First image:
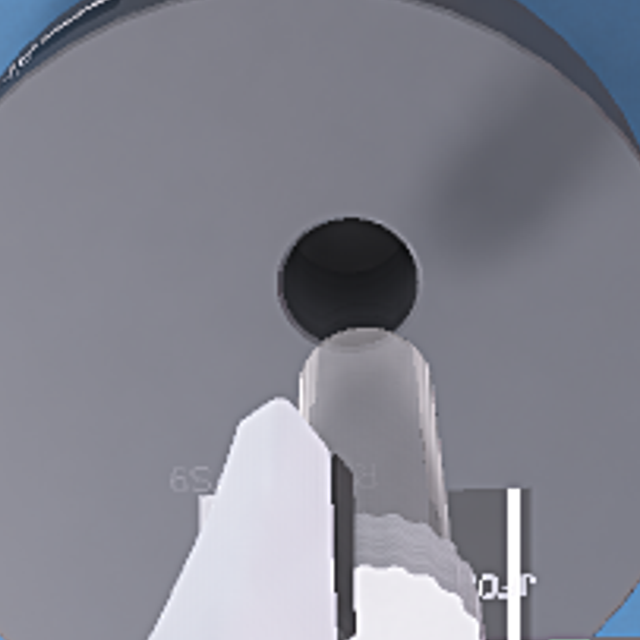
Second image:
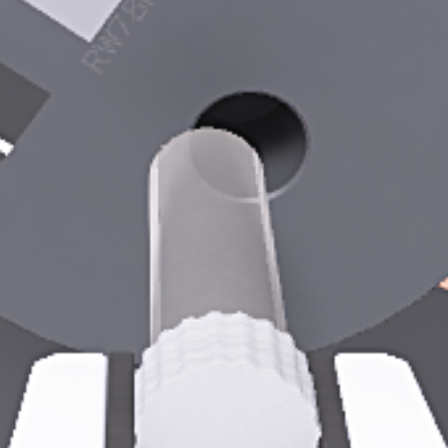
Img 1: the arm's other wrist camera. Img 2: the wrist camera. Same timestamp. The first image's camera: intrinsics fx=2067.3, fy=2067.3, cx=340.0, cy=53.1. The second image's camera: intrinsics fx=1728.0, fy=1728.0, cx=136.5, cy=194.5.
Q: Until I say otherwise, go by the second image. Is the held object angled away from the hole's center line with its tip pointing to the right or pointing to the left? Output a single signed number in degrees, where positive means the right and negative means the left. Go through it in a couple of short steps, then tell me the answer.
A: Tip at [206, 175]
30 mm back along its center line: [218, 335]
If it were straight, that would be at [218, 335]
The difference has a component of 0.0 px to the right
At about 11.96 px/mm, that's 0.0 / 11.96 = 0.0 mm
Its rear end leans asin(0.0 / 30) = 0° that way
Answer: 0

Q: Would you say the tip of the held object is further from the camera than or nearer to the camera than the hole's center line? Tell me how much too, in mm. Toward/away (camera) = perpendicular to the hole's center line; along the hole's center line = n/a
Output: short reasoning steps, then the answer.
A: The second image: tip at [206, 175], hole at [248, 147]
The first image: tip at [365, 385], hole at [350, 284]
Let g be the gap along the axis, d the offset away from the second image's camera, and s the offset to the right in the second image
s ≈ -4.6 mm
In the second image it looks 2.2 mm out along the axis: 0.43 g + 0.9 d + 0.03 s = 2.2
In the first image it looks 8.6 mm out along the axis: 0.35 g - 0.62 d - 0.7 s = 8.6
Solving: g = 10.8 mm, d = -2.6 mm
Answer: Nearer, 2.6 mm

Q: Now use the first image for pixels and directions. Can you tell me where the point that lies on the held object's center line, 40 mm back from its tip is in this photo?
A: [375, 624]

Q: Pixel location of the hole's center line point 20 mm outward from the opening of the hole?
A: [352, 371]

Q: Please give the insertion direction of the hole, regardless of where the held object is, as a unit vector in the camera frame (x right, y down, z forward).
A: [-0.01, -0.24, 0.97]

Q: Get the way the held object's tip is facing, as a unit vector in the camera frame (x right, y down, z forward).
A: [-0.01, -0.24, 0.97]

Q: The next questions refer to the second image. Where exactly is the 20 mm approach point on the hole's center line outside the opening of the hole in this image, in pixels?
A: [260, 238]

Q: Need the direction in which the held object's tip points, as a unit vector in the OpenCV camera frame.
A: [0.00, -0.46, 0.89]

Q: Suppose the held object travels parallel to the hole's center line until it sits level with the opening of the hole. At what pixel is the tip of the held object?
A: [202, 129]

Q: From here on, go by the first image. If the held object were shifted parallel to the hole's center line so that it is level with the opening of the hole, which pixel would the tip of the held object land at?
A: [363, 337]
